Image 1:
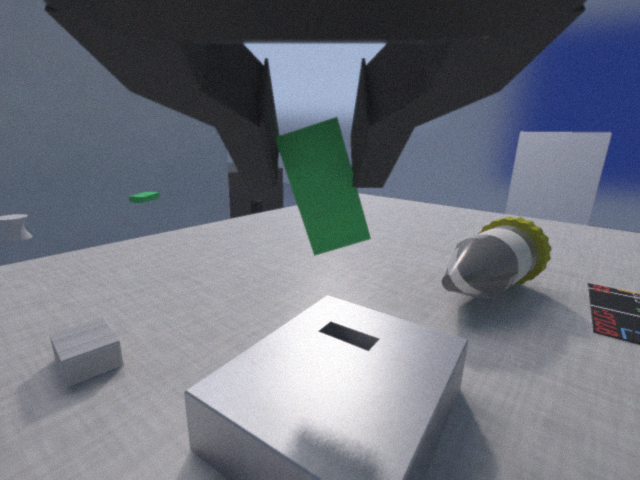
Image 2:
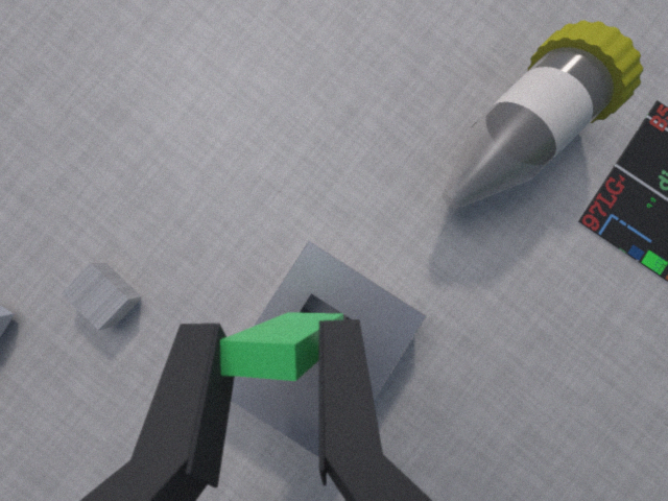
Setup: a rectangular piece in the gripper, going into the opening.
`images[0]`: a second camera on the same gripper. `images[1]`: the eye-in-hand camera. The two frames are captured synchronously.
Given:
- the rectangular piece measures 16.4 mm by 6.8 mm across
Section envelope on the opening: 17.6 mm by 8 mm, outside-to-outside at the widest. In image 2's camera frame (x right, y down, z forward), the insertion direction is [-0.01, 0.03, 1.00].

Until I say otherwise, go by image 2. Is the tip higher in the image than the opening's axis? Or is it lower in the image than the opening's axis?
higher

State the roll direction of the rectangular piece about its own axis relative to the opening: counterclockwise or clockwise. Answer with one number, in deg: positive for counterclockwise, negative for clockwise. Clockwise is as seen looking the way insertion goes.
+34.4

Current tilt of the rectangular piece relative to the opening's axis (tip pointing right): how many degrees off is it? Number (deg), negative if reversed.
+18.6

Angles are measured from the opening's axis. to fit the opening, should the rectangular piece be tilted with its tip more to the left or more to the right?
left

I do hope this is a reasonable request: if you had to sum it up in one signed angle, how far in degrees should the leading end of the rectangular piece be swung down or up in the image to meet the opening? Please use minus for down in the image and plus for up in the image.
-1.6°

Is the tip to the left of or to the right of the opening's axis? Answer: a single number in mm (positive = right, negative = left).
-3.1

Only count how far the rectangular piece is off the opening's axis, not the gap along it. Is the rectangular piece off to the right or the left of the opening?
It's off to the left.
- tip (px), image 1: (341, 243)
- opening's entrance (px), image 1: (348, 335)
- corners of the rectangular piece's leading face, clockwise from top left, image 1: (314, 247), (367, 231), (371, 239), (314, 255)
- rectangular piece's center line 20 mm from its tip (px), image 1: (321, 176)
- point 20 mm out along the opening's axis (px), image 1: (351, 274)
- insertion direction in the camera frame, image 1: [-0.02, 0.96, 0.29]
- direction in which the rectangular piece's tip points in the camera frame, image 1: [0.30, 0.91, 0.30]
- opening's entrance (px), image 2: (325, 316)
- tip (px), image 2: (315, 325)
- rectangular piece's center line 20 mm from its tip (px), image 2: (285, 342)
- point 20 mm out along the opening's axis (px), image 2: (326, 326)
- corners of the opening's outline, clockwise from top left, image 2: (311, 293), (352, 319), (340, 338), (299, 312)
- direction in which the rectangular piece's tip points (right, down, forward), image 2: [0.31, 0.00, 0.95]
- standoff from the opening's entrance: 28.6 mm
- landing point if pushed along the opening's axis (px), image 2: (317, 310)
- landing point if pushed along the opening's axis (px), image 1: (337, 331)

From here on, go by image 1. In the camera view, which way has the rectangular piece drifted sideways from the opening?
To the left
